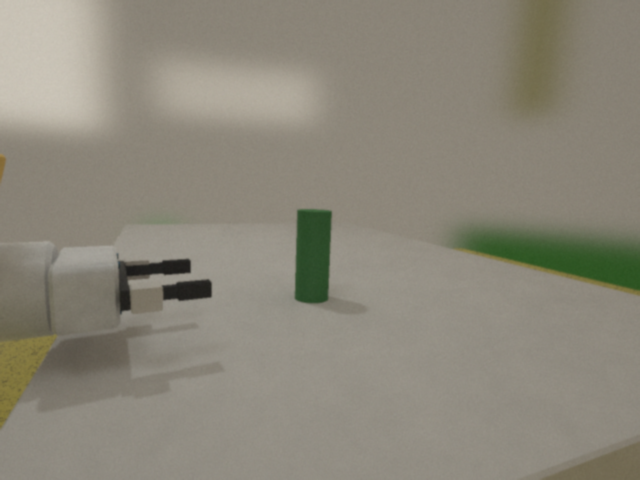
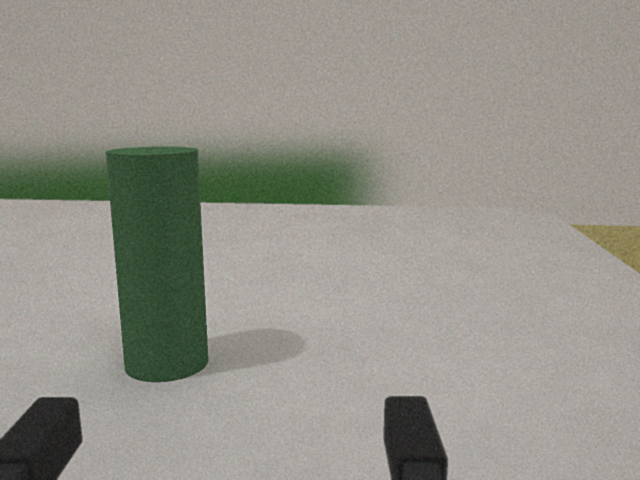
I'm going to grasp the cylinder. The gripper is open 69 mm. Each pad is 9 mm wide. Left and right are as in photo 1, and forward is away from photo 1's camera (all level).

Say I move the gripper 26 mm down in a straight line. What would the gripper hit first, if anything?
The table
